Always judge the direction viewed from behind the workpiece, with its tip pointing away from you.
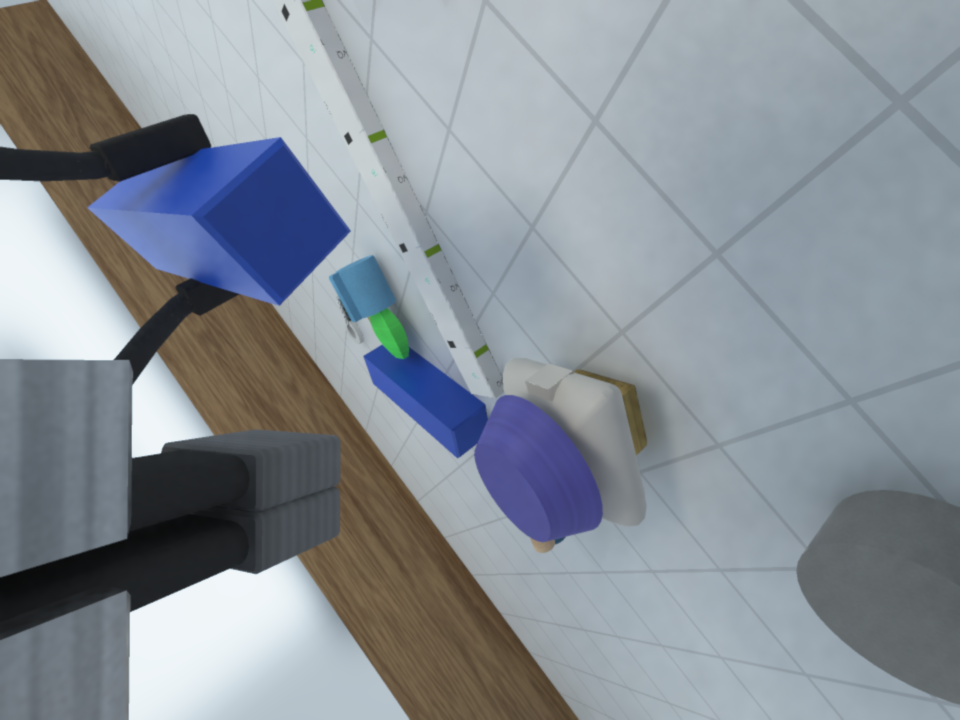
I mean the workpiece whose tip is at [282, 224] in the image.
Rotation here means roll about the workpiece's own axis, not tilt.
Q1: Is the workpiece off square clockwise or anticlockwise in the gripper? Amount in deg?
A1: clockwise, 16.5°
